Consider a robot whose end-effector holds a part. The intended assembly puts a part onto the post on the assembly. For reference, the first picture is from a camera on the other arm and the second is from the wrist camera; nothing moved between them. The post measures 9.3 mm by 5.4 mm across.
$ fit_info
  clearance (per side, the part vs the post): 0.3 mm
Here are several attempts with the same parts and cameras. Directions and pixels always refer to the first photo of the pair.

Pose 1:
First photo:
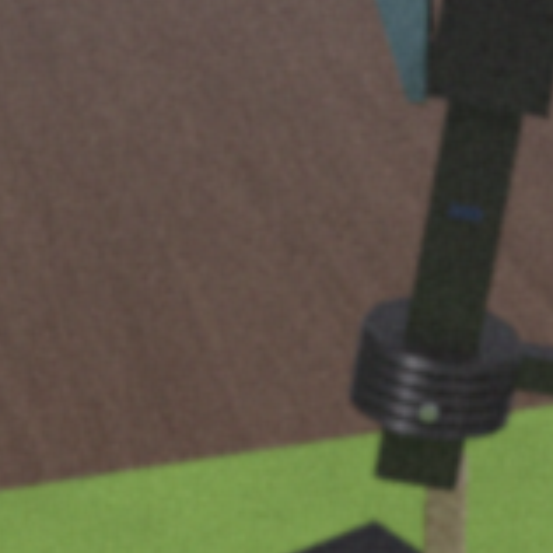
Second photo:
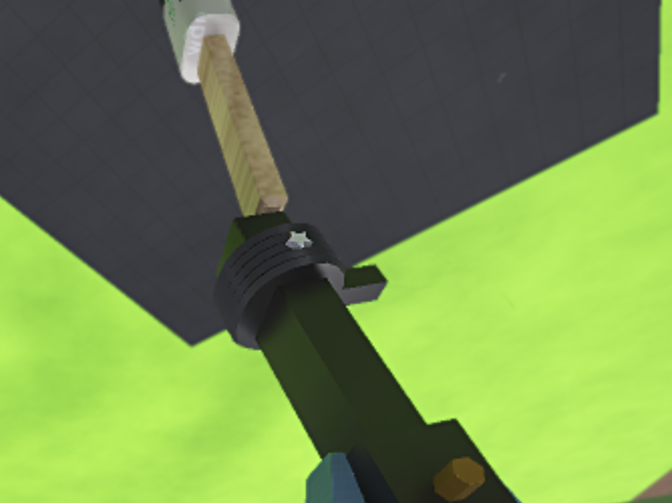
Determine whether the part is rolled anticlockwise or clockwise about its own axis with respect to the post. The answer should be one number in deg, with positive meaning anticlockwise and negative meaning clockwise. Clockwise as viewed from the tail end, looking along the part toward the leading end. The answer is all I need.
-2
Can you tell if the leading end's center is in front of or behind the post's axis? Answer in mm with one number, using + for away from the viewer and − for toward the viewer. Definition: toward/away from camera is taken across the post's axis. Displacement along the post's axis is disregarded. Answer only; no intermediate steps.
-4
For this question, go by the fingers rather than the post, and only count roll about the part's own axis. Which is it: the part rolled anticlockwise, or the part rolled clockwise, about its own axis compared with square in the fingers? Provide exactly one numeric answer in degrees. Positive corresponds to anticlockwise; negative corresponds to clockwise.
0
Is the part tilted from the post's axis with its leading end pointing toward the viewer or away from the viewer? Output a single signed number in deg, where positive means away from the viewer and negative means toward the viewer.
-4
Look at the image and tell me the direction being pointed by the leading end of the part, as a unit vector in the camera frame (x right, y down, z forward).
[-0.20, 0.96, 0.22]

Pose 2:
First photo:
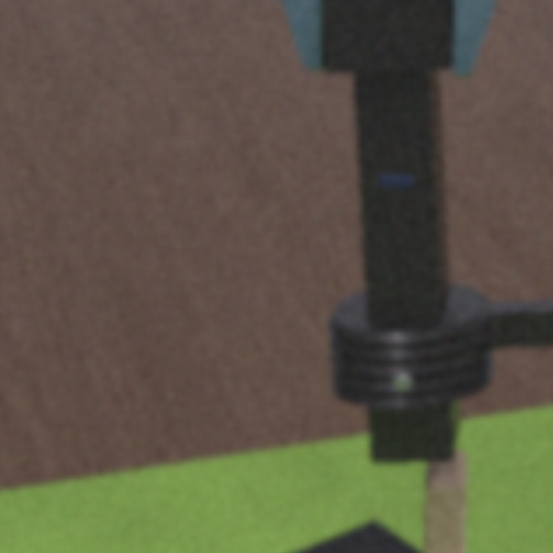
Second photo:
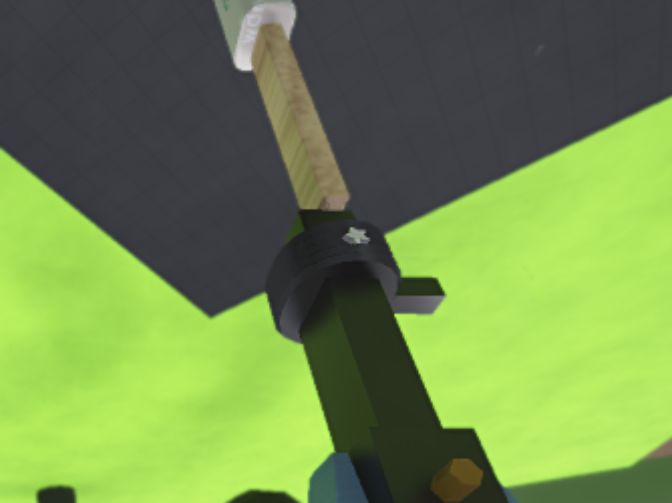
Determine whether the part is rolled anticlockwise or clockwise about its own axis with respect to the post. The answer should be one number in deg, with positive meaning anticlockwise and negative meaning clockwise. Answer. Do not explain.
-2
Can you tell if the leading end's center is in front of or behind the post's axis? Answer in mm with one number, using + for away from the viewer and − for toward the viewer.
-2
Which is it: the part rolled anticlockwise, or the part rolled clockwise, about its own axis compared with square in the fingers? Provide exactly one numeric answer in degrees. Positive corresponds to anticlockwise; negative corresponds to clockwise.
0
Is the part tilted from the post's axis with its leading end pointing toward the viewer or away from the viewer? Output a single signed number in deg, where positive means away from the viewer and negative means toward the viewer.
-9
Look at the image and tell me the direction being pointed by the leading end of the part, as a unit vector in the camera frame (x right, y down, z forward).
[0.03, 0.99, 0.17]

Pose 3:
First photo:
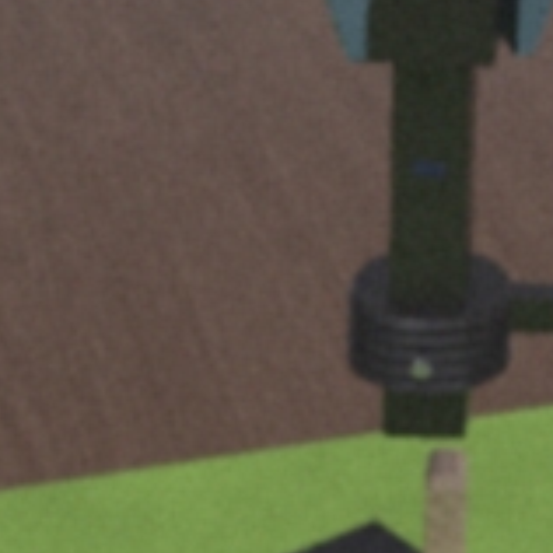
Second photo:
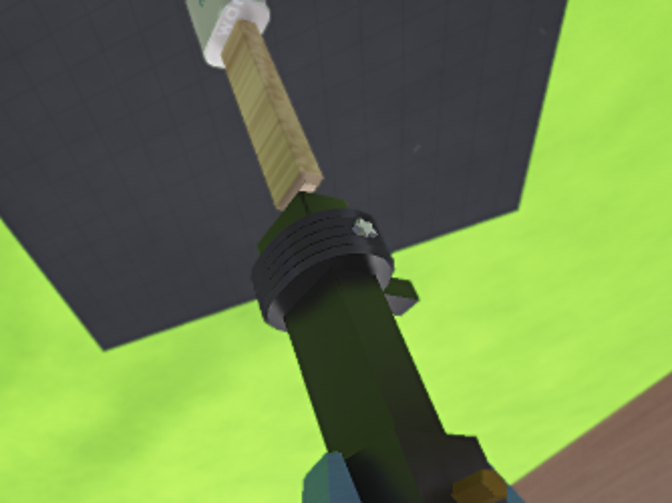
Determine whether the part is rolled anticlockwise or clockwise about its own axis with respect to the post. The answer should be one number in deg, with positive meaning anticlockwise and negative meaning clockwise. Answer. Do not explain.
-3
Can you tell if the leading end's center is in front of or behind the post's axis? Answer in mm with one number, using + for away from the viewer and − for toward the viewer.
0
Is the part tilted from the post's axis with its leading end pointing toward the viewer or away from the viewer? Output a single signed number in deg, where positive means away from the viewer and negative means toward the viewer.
0
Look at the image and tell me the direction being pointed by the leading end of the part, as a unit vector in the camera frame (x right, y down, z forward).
[-0.05, 0.95, 0.31]

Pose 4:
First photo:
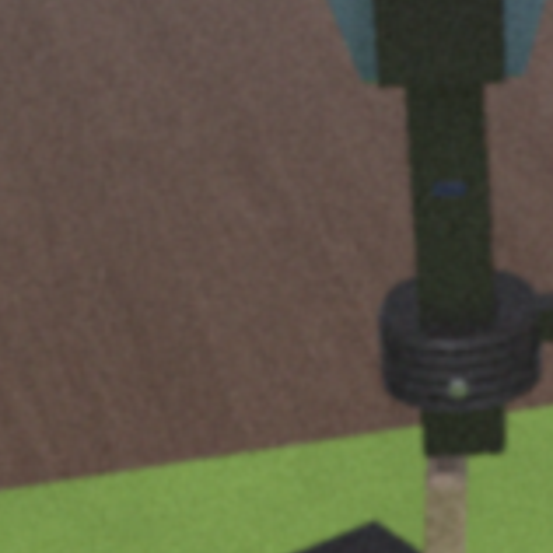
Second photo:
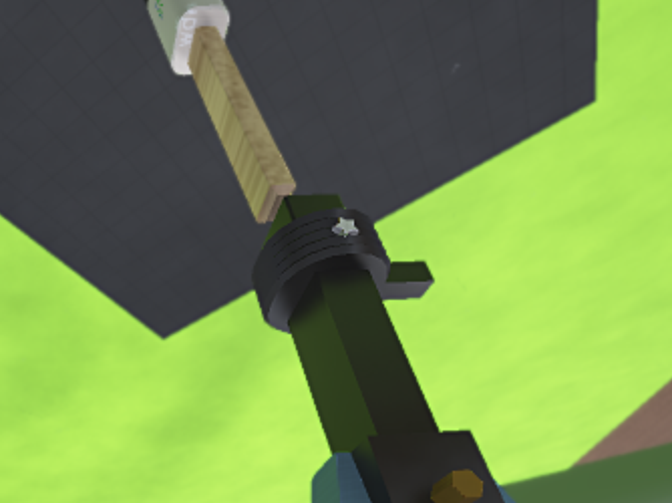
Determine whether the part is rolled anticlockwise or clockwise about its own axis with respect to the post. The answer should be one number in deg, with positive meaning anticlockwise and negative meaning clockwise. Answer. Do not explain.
0
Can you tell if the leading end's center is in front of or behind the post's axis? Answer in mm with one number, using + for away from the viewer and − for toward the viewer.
0
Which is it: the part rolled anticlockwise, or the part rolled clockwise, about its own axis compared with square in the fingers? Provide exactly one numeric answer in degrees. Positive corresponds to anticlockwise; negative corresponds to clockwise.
0
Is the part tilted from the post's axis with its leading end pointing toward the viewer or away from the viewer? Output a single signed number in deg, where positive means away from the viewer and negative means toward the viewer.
0
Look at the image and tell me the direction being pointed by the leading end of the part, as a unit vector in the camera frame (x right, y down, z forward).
[0.03, 0.95, 0.30]

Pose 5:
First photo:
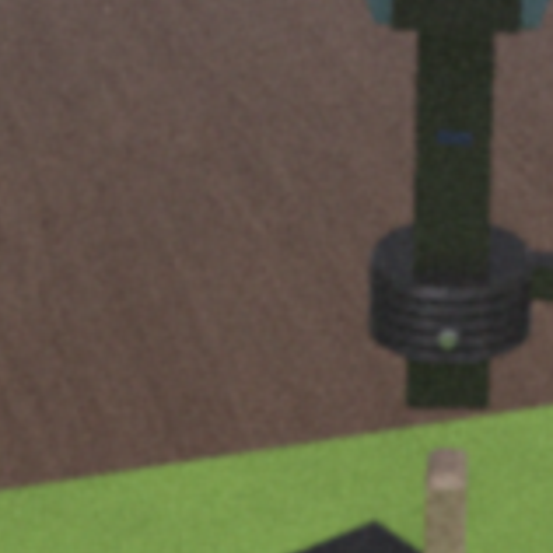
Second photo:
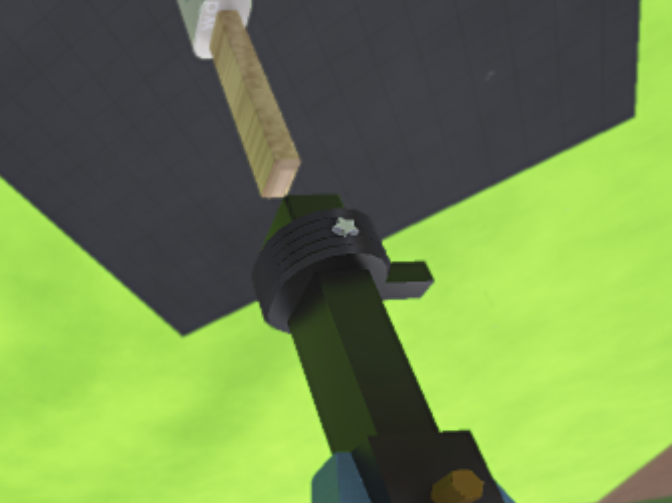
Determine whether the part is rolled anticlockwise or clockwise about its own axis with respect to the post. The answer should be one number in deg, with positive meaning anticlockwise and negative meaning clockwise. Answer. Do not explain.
0
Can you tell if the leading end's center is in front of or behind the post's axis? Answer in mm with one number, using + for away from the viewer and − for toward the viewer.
0
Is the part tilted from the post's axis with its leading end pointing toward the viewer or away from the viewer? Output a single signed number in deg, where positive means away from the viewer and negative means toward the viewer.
0
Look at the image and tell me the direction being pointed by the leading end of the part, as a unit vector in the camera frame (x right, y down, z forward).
[-0.05, 0.95, 0.31]

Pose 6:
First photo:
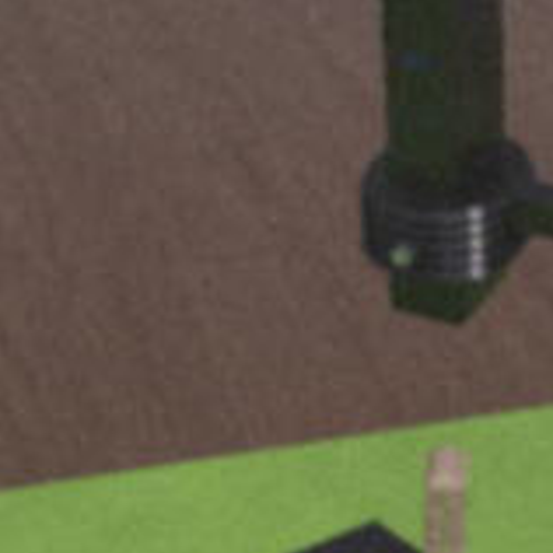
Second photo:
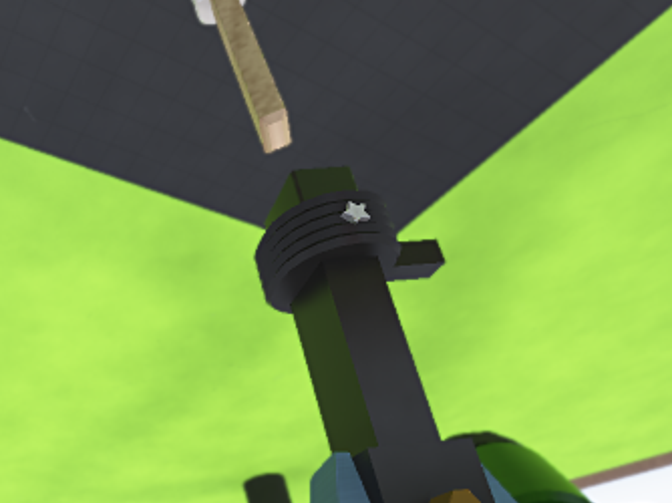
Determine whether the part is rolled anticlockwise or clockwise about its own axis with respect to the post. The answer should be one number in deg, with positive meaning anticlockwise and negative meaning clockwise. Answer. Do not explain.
-25
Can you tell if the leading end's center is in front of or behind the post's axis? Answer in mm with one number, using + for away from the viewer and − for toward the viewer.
5
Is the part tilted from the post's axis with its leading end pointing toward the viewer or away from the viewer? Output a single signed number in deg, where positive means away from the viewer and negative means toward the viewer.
8
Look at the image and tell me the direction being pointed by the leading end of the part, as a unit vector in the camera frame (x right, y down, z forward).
[-0.02, 0.90, 0.44]
